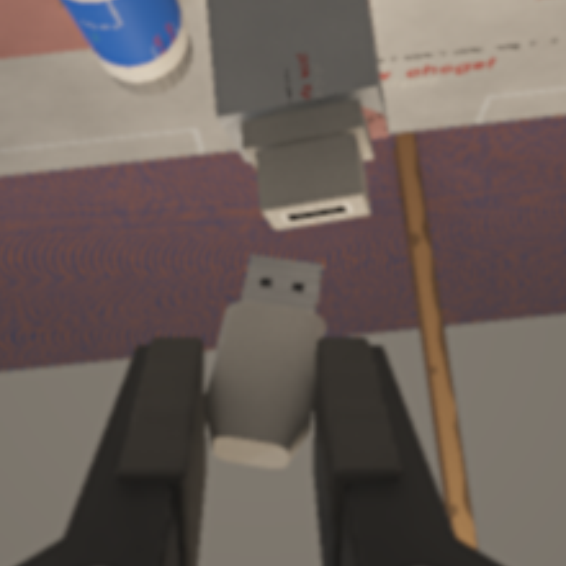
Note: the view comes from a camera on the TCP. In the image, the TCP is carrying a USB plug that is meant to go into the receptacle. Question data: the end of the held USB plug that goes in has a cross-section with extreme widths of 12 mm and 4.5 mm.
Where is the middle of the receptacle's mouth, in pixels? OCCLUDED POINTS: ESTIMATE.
(316, 213)
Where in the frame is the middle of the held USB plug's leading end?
(286, 267)
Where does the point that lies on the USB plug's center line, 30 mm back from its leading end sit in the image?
(256, 420)
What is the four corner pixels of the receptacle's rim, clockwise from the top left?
(285, 214), (345, 204), (348, 211), (289, 221)
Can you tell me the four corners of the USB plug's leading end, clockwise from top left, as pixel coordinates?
(251, 253), (322, 264), (320, 281), (250, 271)
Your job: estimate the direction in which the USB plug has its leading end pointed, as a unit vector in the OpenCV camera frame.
[0.16, -0.76, 0.63]
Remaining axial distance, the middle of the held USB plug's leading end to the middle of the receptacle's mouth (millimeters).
18.1 mm
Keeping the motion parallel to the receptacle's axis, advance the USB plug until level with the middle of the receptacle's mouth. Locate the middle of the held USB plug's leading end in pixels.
(275, 167)
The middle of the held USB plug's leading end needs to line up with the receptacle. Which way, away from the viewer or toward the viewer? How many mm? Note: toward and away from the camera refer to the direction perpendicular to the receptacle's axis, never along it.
away, 26.9 mm
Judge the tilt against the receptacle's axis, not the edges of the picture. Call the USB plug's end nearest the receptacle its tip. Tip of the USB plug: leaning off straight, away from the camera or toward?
Away
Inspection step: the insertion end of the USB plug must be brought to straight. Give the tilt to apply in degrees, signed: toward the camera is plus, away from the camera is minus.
27°
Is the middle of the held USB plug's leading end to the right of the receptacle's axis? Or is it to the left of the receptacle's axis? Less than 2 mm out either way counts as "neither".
left
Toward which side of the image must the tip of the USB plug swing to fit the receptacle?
Left
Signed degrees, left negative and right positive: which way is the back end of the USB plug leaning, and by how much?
-12°
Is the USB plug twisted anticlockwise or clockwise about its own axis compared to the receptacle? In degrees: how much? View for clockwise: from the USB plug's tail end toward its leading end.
clockwise, 14°
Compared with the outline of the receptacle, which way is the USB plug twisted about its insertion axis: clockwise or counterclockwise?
It's twisted clockwise.
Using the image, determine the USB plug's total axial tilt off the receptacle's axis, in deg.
29°
